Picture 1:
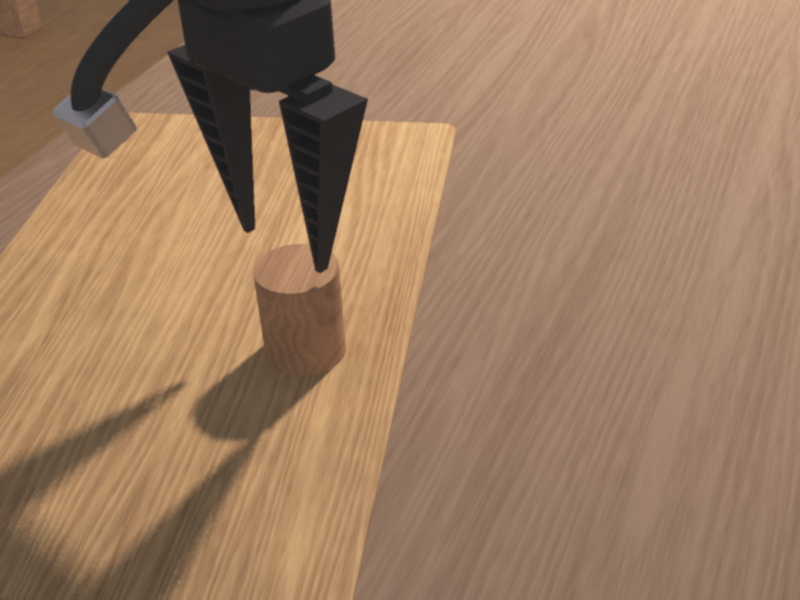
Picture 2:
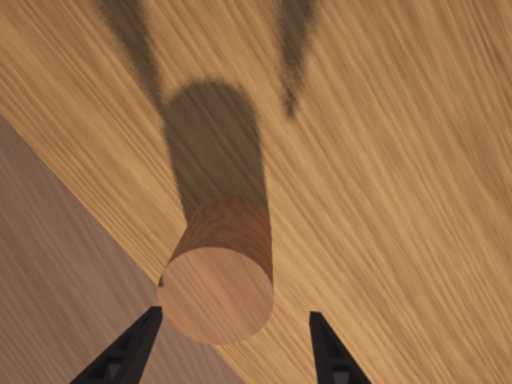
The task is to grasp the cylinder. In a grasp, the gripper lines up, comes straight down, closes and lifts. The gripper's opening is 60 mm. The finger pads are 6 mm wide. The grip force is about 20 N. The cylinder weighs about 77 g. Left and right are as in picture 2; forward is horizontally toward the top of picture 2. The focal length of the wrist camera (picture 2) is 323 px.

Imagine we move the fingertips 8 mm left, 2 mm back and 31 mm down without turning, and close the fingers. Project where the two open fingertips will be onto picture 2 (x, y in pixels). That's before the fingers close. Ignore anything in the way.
(166, 272) and (285, 276)

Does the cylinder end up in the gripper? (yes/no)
yes

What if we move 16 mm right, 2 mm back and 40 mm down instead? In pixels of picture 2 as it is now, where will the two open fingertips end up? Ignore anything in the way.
(216, 265) and (330, 268)

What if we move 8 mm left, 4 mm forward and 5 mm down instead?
(145, 295) and (288, 300)
